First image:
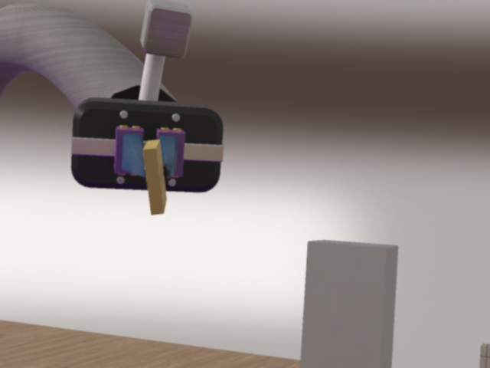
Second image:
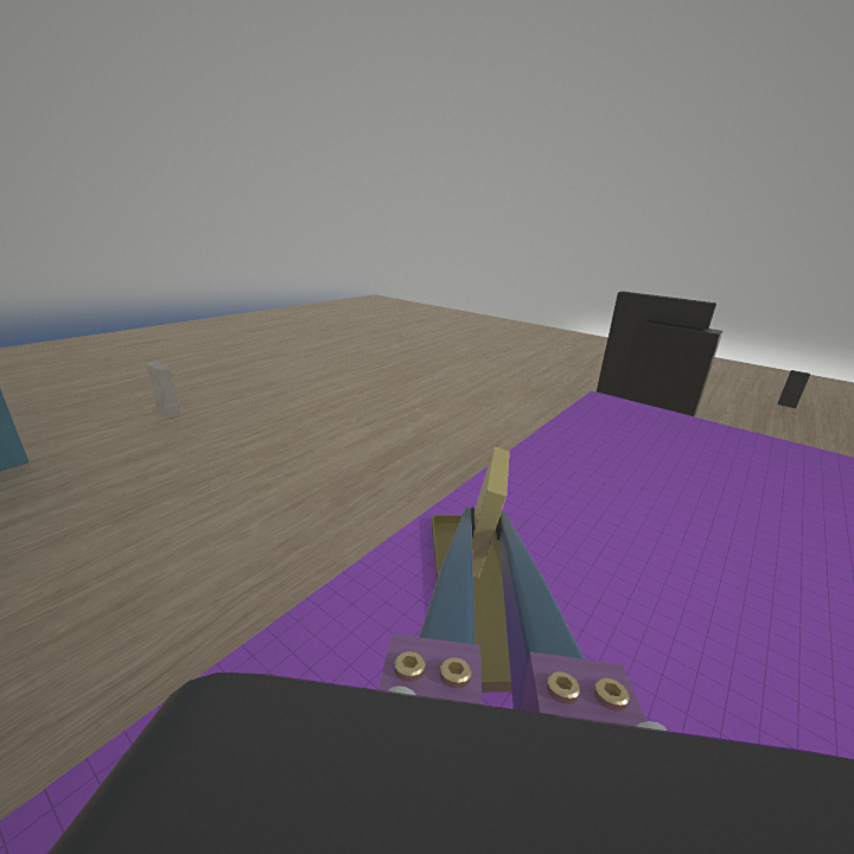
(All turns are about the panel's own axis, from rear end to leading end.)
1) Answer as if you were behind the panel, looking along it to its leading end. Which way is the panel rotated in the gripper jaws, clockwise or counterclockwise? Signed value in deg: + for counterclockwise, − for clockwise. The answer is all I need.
-10
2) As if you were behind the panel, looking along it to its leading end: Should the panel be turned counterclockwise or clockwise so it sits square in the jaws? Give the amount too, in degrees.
Counterclockwise, 10°
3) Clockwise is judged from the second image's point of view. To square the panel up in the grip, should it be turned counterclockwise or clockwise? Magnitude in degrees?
Counterclockwise, 10°
